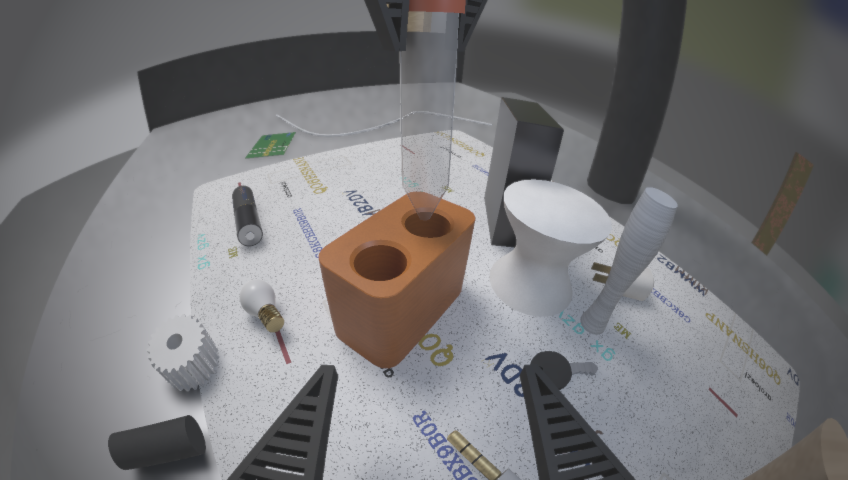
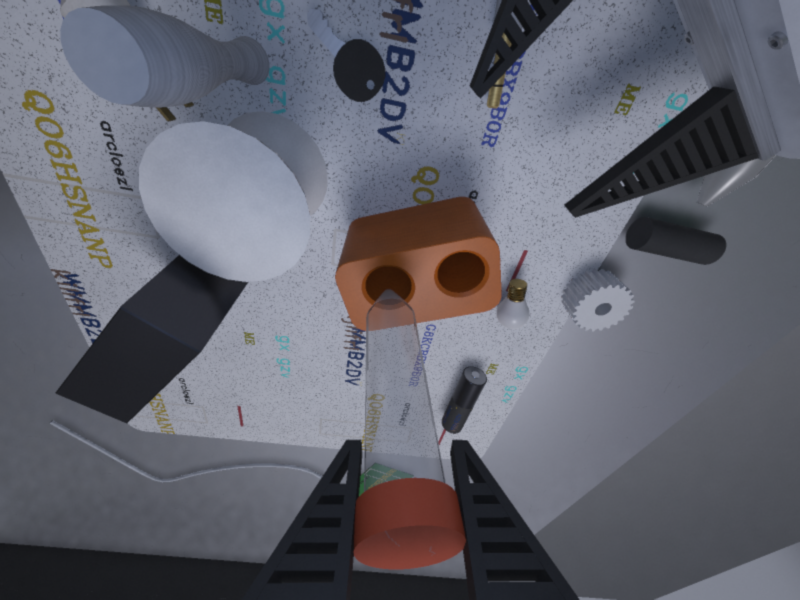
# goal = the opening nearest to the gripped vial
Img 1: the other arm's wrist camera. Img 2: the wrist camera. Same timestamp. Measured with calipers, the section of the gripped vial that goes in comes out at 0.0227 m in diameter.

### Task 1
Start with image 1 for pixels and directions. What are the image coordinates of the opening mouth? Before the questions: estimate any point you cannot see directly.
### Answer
(427, 221)
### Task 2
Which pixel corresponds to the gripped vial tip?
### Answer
(424, 217)
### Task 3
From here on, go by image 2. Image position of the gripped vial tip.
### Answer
(388, 293)
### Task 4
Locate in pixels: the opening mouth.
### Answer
(388, 288)
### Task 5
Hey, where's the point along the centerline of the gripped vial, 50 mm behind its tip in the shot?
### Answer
(394, 365)
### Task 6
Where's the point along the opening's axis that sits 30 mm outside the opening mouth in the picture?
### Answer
(387, 326)
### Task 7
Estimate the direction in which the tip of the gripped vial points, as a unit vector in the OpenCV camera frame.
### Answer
[-0.08, -0.58, 0.81]
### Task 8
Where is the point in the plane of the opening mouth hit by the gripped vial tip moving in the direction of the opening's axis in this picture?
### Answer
(388, 292)
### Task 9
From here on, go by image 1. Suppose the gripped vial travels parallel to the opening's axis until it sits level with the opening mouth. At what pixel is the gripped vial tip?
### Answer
(424, 219)
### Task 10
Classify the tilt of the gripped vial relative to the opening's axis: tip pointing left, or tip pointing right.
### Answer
Right
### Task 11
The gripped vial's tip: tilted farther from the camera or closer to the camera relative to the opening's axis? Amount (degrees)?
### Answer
Farther, 3°
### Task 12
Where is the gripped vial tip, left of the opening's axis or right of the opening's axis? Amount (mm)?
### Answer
Left, 1.8 mm
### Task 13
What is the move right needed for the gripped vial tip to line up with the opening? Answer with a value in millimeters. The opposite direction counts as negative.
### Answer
1.8
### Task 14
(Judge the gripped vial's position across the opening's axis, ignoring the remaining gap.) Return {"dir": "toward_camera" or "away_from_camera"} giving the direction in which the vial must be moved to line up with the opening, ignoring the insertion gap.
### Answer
{"dir": "toward_camera"}
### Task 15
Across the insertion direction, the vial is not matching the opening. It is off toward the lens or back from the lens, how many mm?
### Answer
Back from the lens, 1.6 mm.
